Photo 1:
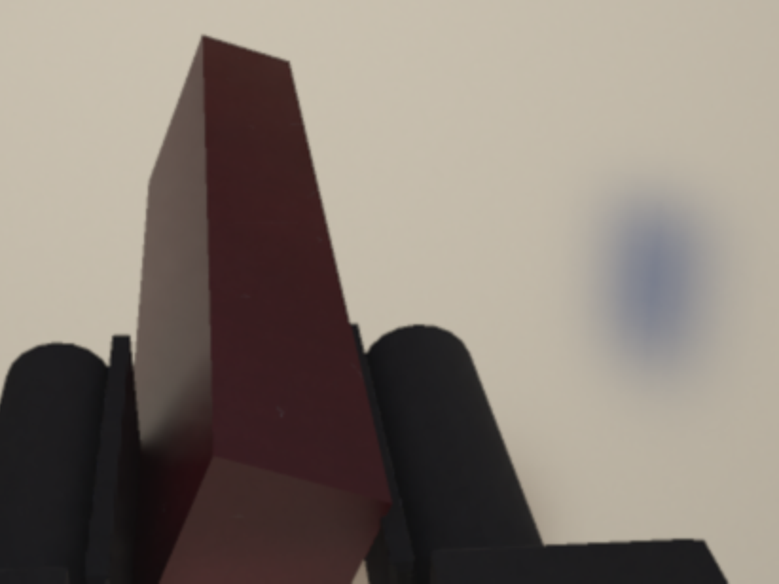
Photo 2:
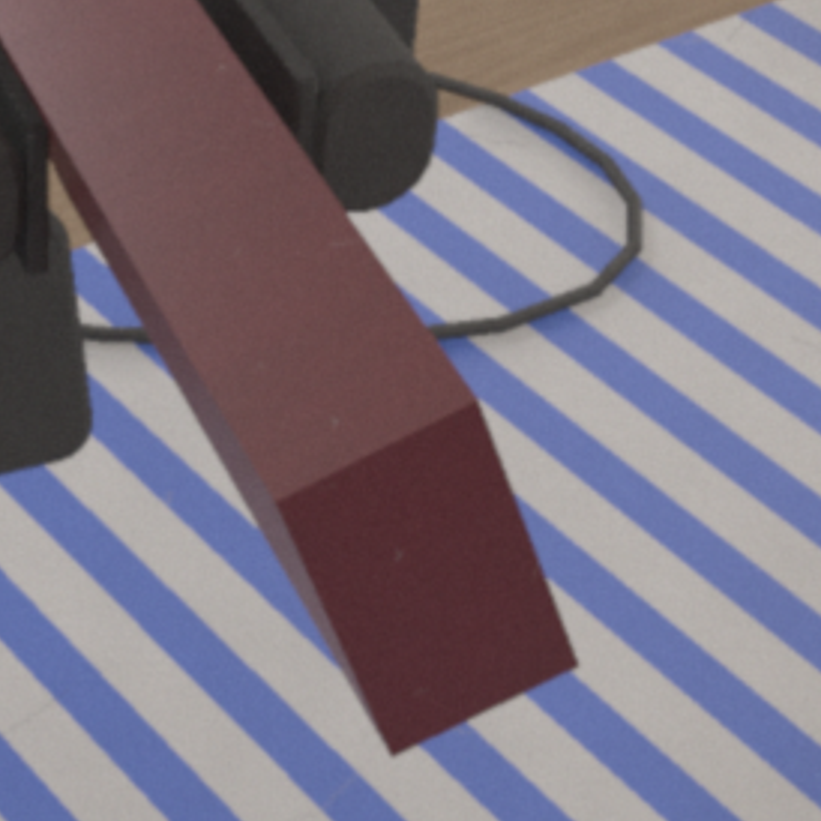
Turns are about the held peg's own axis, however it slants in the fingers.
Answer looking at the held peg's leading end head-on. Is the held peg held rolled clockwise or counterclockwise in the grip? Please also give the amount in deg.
Counterclockwise, 22 degrees

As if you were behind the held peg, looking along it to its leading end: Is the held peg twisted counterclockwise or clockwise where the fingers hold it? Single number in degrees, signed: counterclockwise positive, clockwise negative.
-22

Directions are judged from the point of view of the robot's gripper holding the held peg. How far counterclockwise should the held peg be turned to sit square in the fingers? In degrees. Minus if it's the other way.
22
